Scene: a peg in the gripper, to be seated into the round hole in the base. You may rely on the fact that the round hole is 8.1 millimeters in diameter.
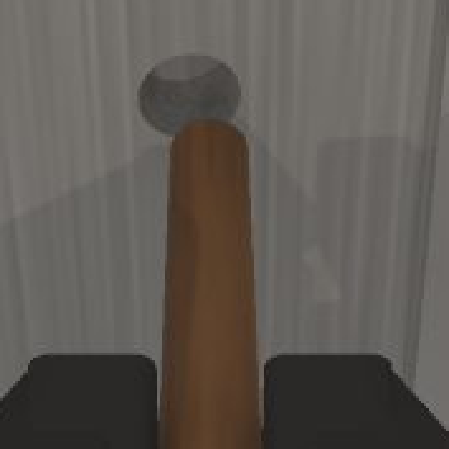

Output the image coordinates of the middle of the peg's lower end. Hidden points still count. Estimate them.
(209, 146)

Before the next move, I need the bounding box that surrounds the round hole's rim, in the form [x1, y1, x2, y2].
[138, 54, 240, 138]

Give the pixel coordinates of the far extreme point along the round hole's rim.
(196, 137)

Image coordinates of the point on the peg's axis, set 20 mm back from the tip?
(209, 303)

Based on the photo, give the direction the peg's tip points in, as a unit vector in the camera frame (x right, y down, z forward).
[0.00, -0.47, 0.88]

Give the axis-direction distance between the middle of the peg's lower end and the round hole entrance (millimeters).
1.6

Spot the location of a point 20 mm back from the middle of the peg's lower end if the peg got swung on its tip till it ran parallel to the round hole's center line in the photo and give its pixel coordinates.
(239, 324)

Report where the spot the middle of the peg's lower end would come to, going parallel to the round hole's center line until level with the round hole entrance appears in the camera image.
(207, 134)

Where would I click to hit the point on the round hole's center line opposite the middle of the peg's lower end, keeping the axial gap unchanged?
(191, 108)

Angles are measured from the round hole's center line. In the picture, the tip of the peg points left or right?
right

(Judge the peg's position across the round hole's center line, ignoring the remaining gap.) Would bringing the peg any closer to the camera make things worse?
No

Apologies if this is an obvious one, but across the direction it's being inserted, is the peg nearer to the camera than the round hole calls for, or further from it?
further

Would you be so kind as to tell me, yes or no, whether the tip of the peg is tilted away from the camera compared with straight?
Yes

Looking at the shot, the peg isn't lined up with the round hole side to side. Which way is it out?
Right

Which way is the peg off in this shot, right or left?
It's off to the right.
